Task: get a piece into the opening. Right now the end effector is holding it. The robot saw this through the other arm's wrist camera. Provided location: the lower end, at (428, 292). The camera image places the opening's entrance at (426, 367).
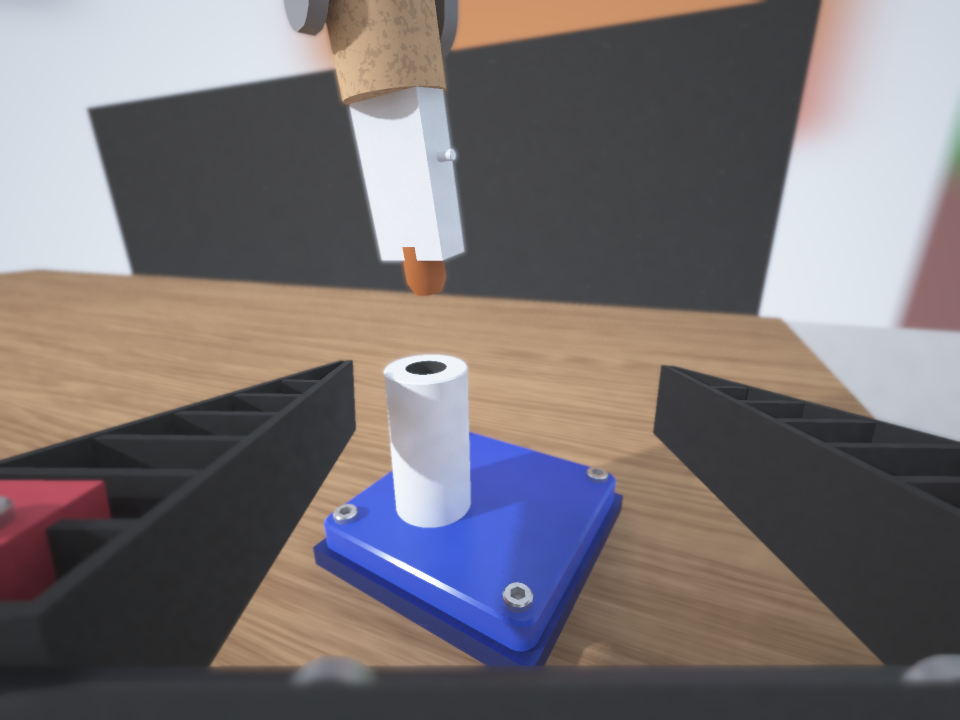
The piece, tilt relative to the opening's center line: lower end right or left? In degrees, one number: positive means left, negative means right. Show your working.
Lower end at (428, 292)
50 mm back along its center line: (385, 42)
If it were straight, that would be at (416, 46)
The difference has a component of 29.6 px left
At about 5.09 px/mm, that's 29.6 / 5.09 = 5.8 mm
Its top leans asin(5.8 / 50) = 7° that way, so its lower end points right
Answer: -7
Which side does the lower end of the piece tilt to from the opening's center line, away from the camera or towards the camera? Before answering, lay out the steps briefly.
If it were straight, the piece would be seen about 80° from end-on
It's seen about 76° from end-on
Its top leans 80 - 76 = 4° towards the camera, so its lower end points away from the camera
Answer: Away
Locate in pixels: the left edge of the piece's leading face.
(415, 294)
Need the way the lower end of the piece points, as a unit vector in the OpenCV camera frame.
[0.12, 0.91, 0.41]
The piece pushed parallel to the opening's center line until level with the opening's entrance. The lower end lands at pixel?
(432, 369)
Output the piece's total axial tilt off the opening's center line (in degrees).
8 degrees
